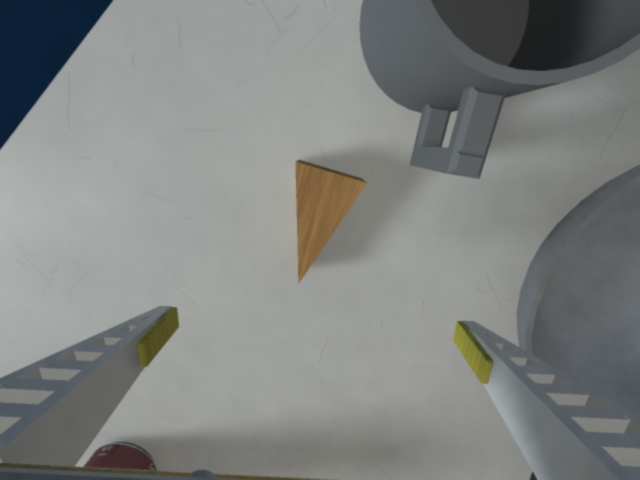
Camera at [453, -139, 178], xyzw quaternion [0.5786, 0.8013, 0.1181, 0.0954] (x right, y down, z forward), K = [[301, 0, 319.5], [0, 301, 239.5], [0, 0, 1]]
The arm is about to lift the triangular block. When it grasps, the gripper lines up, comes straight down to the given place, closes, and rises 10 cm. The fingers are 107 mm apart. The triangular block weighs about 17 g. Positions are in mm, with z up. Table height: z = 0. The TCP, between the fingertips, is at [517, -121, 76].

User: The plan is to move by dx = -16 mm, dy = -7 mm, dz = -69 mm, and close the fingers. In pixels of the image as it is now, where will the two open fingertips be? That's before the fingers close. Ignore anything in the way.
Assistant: [225, 226] and [407, 235]

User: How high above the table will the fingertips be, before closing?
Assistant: 7 mm

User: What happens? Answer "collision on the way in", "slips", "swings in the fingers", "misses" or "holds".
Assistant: holds

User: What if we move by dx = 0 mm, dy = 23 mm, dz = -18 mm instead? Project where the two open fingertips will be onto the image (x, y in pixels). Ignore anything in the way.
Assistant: [247, 308] and [483, 320]

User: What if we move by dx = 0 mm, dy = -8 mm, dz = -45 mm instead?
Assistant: [203, 266] and [405, 276]

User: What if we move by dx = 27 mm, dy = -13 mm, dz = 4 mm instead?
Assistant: [129, 369] and [398, 383]

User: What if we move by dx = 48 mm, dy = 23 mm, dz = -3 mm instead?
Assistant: [212, 417] and [450, 429]

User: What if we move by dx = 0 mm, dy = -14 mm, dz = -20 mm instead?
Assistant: [168, 283] and [406, 294]

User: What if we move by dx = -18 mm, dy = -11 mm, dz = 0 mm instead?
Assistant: [159, 267] and [449, 282]

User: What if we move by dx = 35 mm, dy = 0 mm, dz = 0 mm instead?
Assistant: [164, 385] and [417, 397]

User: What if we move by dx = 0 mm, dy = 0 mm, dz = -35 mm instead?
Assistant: [210, 279] and [425, 289]
